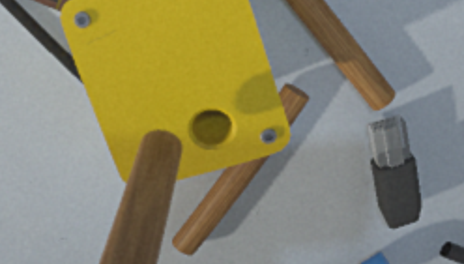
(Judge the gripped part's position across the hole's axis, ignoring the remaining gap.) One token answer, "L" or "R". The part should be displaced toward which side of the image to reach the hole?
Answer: R

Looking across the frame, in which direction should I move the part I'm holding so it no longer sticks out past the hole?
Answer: To the right.

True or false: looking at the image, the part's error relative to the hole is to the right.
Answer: False

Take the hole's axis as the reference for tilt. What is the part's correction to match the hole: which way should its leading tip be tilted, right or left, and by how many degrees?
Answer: Left, 4.2 degrees

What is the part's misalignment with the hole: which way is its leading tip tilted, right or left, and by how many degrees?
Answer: Right, 4.2 degrees

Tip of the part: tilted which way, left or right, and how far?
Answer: 4.2° to the right

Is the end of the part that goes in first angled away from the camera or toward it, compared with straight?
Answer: toward

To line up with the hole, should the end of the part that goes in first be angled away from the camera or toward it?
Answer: away

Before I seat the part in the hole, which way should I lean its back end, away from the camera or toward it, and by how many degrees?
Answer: Toward the camera, by 9.1 degrees.
